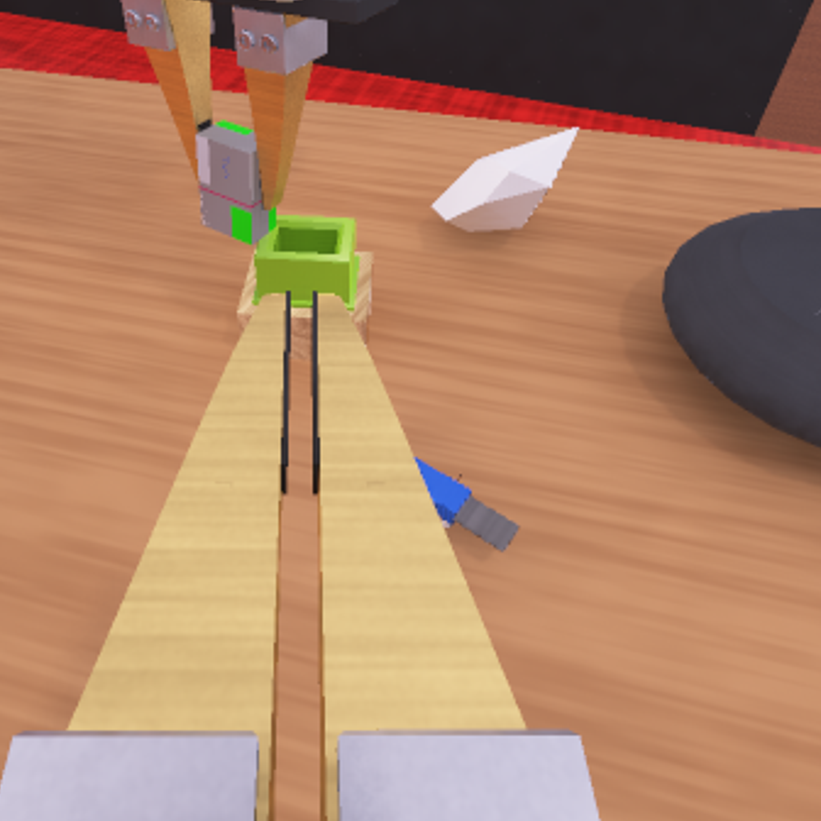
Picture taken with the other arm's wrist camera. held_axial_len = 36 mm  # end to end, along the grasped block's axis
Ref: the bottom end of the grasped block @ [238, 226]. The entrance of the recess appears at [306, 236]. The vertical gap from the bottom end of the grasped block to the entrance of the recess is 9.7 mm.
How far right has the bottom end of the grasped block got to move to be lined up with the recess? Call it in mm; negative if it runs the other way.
25
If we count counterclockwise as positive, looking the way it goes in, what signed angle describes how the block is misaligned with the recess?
-26°
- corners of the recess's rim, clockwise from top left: [278, 223], [338, 226], [335, 251], [272, 247]
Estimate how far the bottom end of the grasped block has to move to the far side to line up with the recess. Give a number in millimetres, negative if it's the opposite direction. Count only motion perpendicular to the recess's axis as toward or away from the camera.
3
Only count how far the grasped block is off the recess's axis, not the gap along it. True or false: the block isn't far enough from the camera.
True
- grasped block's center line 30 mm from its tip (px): [236, 151]
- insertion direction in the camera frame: [0.03, 0.73, 0.68]
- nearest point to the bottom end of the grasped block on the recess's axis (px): [305, 215]
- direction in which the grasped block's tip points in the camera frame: [-0.04, 0.78, 0.63]
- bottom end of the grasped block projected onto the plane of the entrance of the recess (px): [241, 247]
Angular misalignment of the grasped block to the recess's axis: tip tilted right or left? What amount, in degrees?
left, 4°
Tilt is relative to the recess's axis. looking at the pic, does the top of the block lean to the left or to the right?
right
